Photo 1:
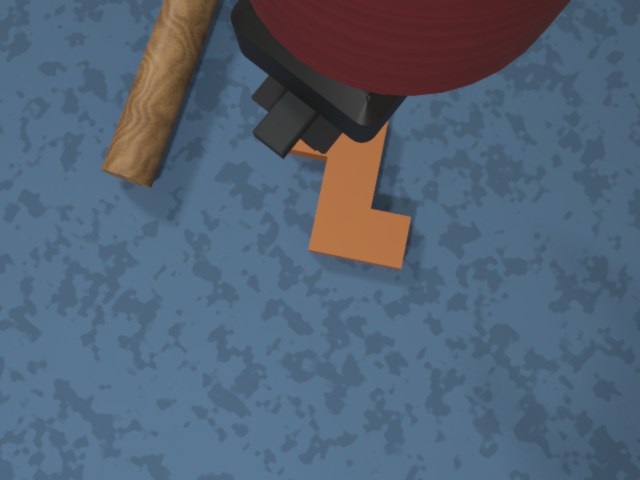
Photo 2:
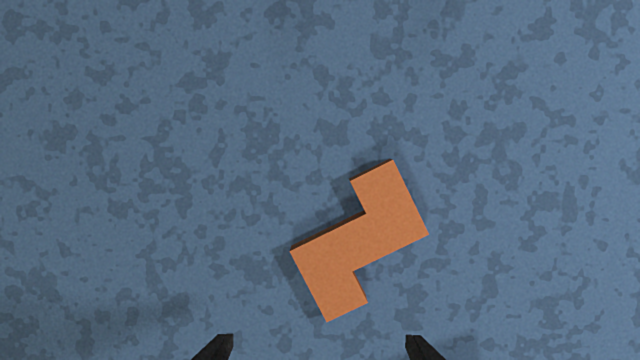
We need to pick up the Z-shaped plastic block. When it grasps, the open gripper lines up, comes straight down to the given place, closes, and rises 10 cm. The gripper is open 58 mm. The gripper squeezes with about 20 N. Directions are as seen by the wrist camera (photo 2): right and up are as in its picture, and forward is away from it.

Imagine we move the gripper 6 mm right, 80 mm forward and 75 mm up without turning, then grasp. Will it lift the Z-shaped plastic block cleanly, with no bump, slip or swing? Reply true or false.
false

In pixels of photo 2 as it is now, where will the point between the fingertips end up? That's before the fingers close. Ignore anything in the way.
[330, 141]
